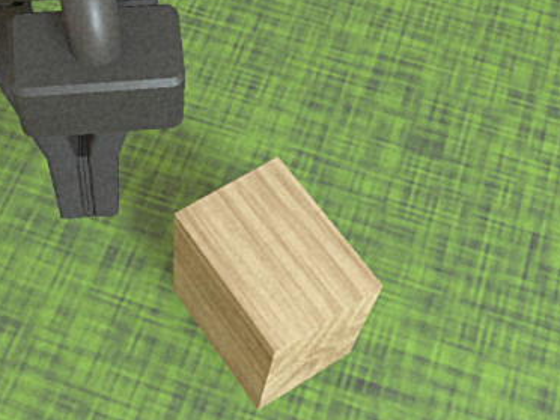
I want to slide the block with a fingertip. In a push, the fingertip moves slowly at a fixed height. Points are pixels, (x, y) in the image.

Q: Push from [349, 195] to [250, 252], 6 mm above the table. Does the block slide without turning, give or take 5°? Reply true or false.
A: false
